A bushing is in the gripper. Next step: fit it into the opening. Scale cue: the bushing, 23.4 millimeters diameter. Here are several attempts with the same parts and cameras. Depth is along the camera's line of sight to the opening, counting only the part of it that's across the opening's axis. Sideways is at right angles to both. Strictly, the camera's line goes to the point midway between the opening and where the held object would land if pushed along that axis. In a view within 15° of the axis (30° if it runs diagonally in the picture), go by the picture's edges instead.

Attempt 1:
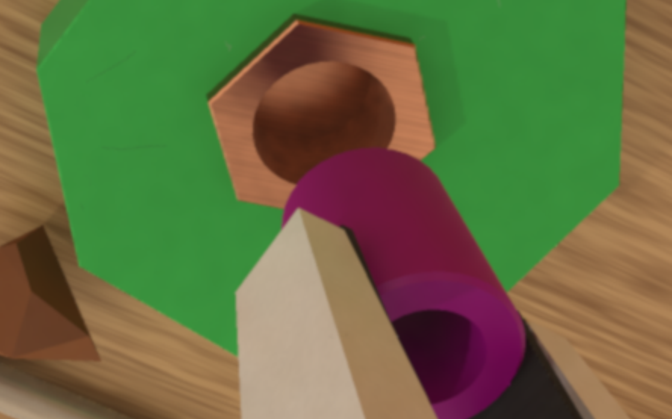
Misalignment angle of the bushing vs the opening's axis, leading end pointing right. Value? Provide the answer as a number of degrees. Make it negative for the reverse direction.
0

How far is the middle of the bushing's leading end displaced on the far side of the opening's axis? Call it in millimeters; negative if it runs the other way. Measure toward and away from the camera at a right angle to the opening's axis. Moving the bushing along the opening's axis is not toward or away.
0

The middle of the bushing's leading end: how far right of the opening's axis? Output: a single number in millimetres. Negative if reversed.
0

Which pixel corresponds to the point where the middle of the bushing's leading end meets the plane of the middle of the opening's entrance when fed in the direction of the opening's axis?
[324, 126]

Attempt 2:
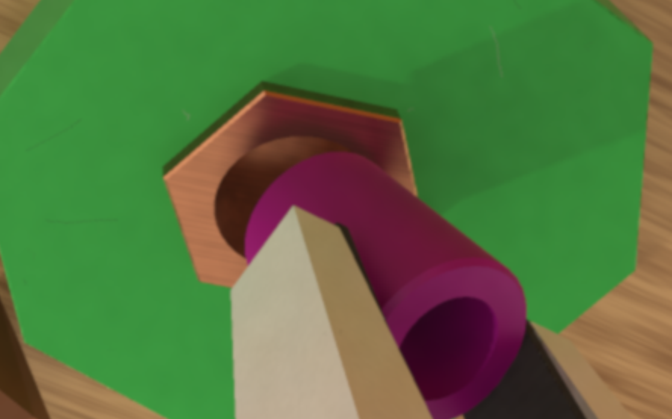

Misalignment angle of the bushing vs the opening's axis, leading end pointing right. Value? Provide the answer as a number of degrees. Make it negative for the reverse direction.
-21

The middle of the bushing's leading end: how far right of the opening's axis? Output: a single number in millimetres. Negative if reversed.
3

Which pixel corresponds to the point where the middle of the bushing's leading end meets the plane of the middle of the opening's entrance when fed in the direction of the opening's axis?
[313, 204]

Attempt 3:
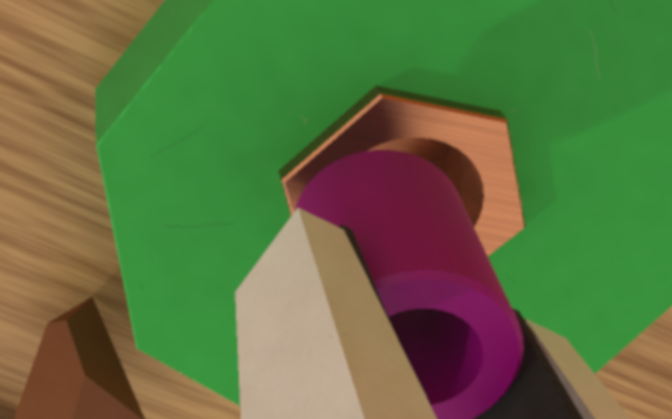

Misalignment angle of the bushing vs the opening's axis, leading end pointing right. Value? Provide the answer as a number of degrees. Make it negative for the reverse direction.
4

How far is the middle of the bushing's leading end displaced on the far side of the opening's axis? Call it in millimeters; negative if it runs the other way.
-8

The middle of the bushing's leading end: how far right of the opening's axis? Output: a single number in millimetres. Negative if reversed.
-5

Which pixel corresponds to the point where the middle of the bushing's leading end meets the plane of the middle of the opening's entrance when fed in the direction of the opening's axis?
[357, 179]

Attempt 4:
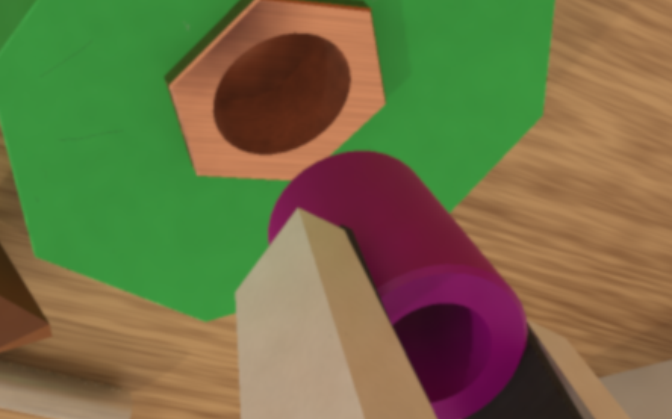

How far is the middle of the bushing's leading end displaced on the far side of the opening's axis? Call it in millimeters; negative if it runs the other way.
2

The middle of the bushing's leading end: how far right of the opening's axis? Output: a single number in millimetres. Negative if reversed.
-2

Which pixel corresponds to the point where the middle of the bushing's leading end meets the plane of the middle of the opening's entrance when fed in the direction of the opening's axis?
[276, 112]
